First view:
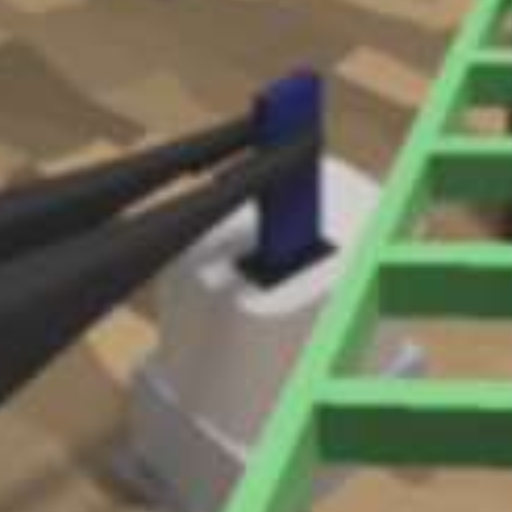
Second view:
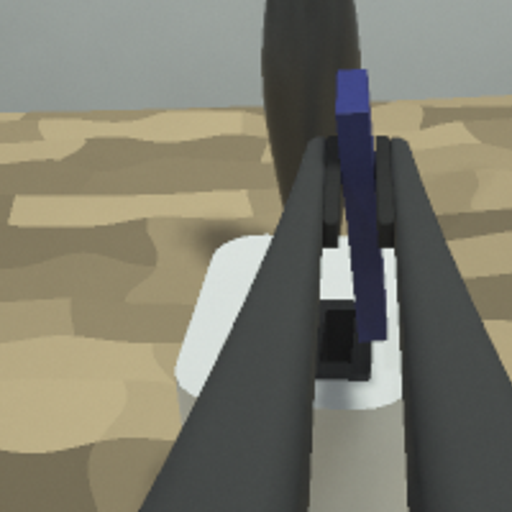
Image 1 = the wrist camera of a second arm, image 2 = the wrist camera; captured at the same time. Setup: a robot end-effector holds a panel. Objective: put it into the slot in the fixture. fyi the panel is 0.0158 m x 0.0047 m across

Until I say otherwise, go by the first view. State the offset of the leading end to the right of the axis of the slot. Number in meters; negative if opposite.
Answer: 0.0007
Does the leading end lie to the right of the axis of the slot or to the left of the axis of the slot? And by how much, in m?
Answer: 0.0007 m right
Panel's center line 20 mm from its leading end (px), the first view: (288, 171)
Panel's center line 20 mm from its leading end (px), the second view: (363, 212)
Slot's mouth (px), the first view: (286, 254)
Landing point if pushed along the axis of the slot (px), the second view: (372, 354)
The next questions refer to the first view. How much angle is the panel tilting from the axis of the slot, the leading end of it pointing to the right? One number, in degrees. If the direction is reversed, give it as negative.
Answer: 5
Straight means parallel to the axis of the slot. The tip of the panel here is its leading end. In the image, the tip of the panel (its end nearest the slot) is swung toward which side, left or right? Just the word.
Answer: right
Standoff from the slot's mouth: 0.0086 m
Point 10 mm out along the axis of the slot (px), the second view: (337, 288)
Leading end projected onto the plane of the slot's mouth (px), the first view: (286, 278)
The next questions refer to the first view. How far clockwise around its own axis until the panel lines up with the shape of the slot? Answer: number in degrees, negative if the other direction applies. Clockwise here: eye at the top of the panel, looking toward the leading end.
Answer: 2
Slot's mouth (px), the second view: (338, 335)
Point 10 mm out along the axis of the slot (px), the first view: (289, 219)
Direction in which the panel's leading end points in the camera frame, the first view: [0.01, 0.87, 0.50]
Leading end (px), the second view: (372, 313)
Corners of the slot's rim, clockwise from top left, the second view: (326, 309), (355, 310), (351, 362), (319, 361)
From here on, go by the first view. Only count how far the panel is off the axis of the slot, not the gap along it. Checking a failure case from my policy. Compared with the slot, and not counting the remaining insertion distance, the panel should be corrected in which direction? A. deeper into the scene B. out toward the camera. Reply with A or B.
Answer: A
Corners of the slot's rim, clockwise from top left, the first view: (251, 262), (303, 234), (320, 246), (267, 275)
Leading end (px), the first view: (289, 247)
